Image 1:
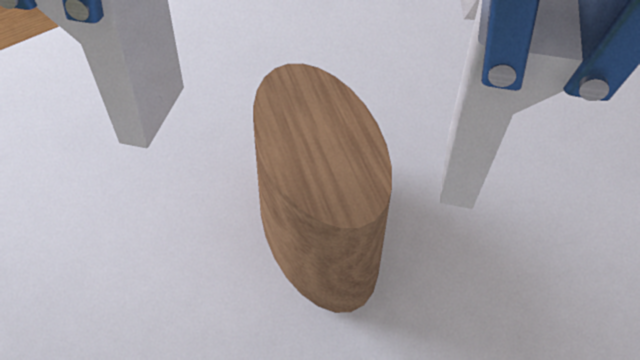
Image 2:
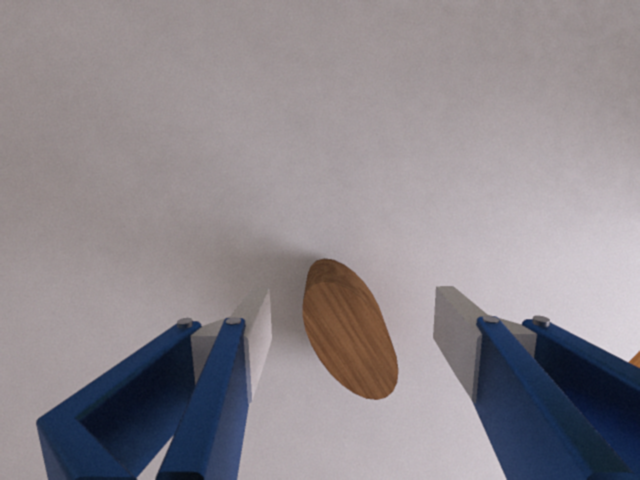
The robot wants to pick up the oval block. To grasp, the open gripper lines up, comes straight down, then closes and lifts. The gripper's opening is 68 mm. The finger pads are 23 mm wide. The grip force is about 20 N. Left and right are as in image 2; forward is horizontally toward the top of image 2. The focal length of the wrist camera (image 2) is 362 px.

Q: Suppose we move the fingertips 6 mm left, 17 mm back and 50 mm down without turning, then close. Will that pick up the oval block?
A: Yes.

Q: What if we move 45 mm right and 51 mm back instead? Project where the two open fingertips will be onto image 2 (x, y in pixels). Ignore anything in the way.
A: [375, 421] and [529, 421]

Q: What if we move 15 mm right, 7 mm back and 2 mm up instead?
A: [306, 331] and [471, 330]
